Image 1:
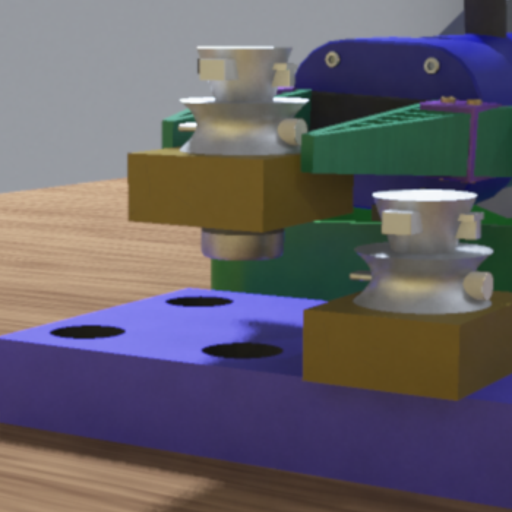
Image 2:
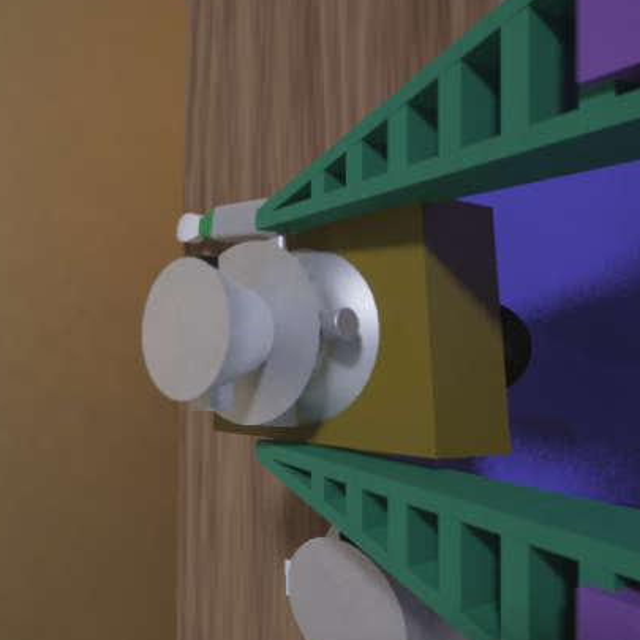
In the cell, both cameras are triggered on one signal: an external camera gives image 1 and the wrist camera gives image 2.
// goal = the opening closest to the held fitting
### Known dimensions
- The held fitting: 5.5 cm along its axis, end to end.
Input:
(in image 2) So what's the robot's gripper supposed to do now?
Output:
It's lined up and straight, so push it straight in.
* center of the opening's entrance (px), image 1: (242, 350)
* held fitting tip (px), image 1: (242, 254)
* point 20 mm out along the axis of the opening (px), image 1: (242, 278)
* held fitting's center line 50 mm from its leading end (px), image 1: (244, 67)
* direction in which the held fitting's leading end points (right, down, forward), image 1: [0.00, 0.98, 0.18]
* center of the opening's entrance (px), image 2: (472, 348)
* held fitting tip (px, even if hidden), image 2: (395, 342)
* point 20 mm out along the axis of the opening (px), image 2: (414, 343)
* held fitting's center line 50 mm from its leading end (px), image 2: (204, 330)
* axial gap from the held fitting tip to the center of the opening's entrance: 26 mm
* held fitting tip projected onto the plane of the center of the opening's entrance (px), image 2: (473, 348)
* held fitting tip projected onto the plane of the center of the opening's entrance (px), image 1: (242, 350)
